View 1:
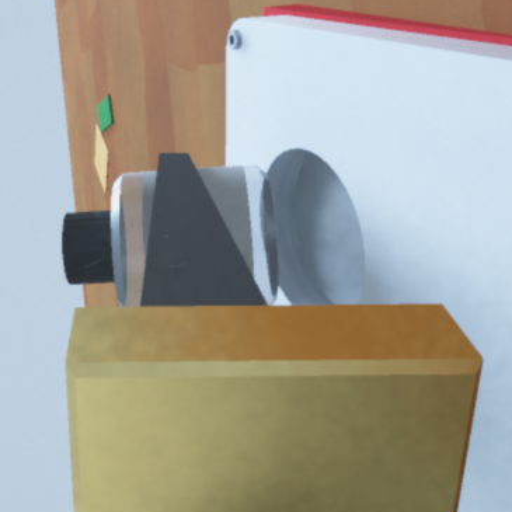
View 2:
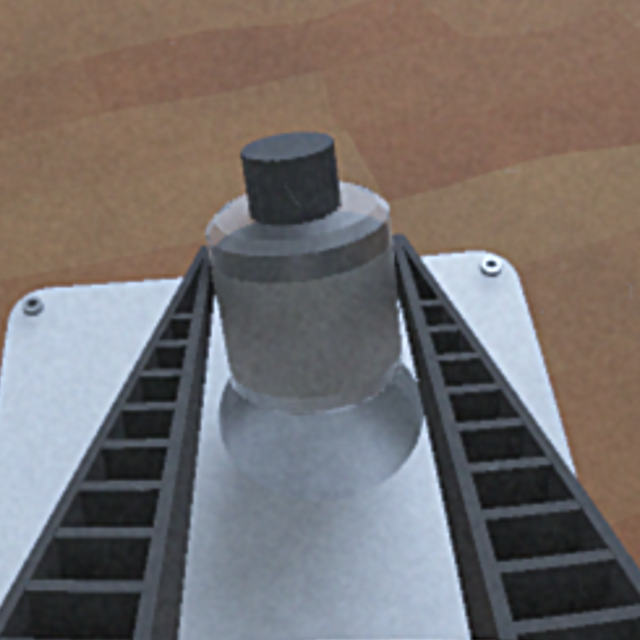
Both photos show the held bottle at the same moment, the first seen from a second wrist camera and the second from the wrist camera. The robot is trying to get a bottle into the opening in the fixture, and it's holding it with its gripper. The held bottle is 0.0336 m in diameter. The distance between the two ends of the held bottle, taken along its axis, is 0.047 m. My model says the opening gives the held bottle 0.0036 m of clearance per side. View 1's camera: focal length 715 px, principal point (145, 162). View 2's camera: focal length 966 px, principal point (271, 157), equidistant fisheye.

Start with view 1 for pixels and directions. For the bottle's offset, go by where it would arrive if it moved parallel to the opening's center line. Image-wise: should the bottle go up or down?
Down
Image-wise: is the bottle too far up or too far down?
Too far up
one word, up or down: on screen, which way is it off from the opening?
up
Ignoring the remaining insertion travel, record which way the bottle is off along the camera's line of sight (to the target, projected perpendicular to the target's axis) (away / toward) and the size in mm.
Away, 3 mm
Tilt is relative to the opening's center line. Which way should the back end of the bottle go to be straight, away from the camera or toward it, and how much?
Toward the camera, 24 degrees.
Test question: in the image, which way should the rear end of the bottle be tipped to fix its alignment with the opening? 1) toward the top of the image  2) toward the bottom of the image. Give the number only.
2
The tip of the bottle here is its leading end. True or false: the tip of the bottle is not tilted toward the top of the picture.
True
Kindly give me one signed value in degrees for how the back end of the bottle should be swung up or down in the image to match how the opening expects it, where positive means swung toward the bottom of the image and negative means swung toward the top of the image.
+8°
